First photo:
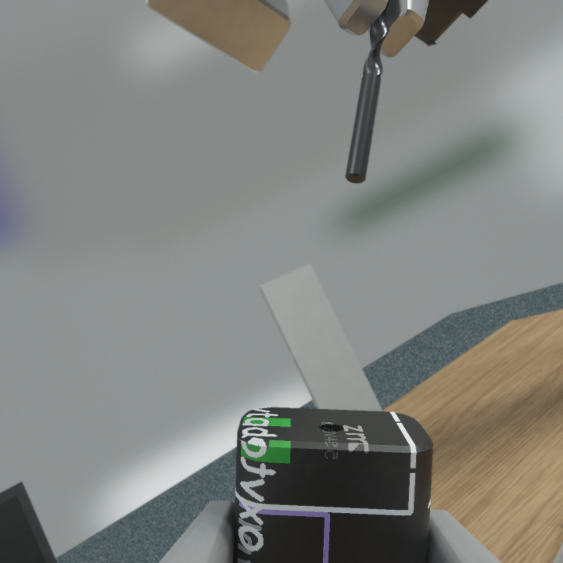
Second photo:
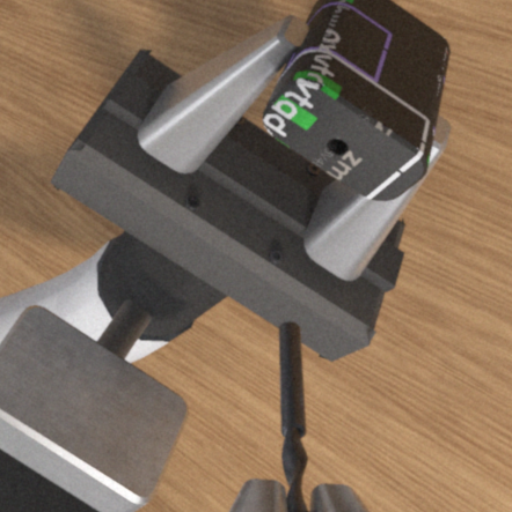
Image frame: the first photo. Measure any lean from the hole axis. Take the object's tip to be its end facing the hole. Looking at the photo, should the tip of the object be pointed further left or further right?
It should be pointed further right.

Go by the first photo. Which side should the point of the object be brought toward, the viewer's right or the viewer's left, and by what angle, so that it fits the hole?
The viewer's right, 7°

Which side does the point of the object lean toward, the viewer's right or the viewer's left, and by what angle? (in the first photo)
The viewer's left, 7°

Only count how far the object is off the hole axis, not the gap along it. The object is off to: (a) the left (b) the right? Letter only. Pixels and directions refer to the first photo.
b

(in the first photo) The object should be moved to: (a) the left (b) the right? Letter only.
a

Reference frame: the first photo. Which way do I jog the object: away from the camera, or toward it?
away

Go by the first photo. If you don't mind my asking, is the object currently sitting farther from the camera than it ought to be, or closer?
closer

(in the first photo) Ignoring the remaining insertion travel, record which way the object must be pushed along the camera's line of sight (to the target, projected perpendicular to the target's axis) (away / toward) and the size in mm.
Away, 0.7 mm

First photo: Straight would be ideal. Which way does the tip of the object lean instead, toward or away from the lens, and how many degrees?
Toward the lens, 18°
